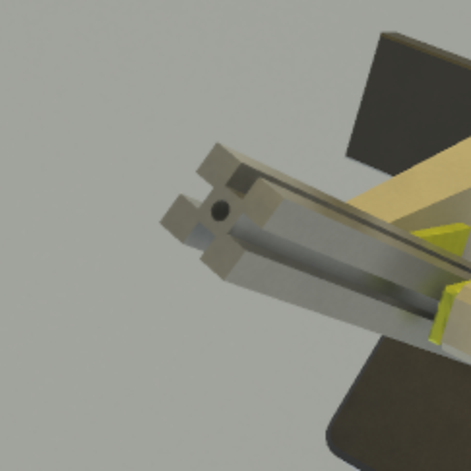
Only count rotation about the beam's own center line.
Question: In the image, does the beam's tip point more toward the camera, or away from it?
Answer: Toward
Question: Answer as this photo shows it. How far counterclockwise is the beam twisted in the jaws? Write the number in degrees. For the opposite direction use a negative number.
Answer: -13
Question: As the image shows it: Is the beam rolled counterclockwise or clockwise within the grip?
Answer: Clockwise
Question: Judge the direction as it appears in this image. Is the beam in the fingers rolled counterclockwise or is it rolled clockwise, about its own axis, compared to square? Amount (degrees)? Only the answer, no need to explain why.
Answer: Clockwise, 13 degrees
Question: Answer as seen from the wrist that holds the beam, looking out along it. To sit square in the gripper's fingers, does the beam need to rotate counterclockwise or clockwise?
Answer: Clockwise
